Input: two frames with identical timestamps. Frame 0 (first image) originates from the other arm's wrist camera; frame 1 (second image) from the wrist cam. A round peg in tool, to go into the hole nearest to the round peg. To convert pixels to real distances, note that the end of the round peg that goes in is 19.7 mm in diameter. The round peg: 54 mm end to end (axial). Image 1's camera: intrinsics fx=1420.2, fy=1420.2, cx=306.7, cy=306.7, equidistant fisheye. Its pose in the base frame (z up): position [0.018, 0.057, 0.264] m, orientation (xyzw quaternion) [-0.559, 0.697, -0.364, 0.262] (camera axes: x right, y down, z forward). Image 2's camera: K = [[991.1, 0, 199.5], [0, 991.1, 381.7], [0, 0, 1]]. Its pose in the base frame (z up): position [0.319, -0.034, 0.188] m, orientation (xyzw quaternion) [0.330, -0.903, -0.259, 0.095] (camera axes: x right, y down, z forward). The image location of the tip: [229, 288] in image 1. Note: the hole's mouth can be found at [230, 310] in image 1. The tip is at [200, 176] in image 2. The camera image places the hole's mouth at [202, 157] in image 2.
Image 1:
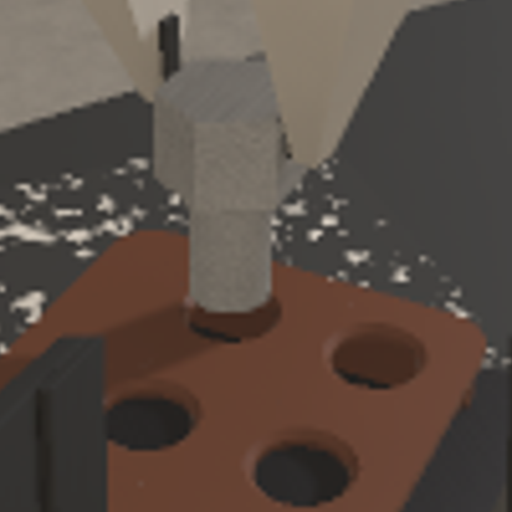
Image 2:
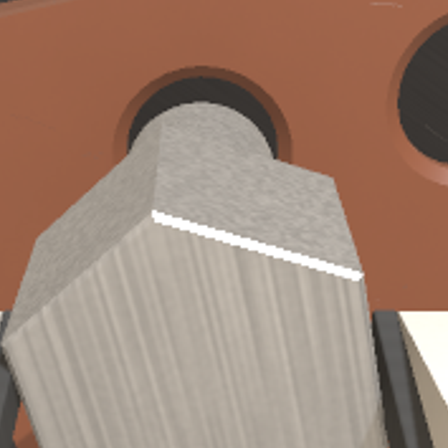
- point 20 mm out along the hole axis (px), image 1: [231, 242]
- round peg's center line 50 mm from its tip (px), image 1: [232, 106]
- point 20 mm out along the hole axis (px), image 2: [202, 213]
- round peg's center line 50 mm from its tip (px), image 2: [201, 374]
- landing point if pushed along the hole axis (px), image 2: [200, 159]
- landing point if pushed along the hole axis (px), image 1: [229, 310]
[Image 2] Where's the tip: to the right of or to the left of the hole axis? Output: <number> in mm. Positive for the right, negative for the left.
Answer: -0.3
